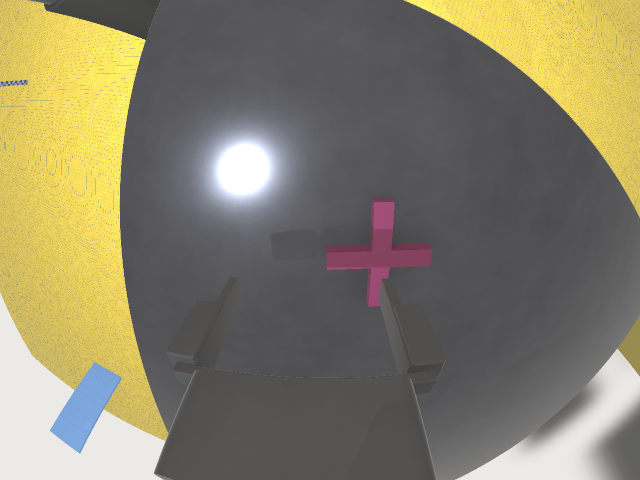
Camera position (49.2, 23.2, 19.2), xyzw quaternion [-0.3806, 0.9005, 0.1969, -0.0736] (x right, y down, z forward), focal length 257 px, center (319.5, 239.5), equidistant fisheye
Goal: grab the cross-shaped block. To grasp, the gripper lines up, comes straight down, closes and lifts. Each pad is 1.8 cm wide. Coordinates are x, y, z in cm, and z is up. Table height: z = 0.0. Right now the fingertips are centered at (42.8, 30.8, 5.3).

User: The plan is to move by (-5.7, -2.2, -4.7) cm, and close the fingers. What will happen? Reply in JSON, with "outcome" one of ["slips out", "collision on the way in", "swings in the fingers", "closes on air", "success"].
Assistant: {"outcome": "success"}

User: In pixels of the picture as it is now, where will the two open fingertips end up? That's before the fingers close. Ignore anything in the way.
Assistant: (322, 282) and (425, 280)

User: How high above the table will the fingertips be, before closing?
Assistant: 0.6 cm
